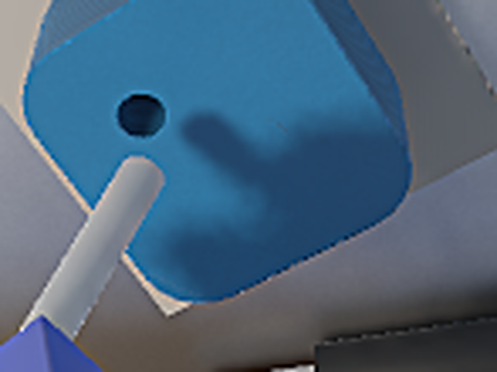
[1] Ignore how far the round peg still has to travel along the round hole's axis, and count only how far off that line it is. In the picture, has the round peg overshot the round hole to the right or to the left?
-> It has overshot to the right.
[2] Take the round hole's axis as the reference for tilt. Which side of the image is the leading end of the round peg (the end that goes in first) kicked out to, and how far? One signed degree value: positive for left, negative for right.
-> -16.8°
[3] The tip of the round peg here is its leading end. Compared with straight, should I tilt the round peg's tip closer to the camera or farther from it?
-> Farther from the camera.
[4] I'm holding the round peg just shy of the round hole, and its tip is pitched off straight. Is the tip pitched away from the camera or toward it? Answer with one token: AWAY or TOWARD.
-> TOWARD
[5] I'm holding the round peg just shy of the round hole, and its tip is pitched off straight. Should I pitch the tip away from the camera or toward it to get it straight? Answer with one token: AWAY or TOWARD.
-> AWAY
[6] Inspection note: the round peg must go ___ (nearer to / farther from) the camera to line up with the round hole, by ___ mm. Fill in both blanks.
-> Nearer to, 1.1 mm
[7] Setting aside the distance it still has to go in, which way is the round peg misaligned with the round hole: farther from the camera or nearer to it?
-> Farther
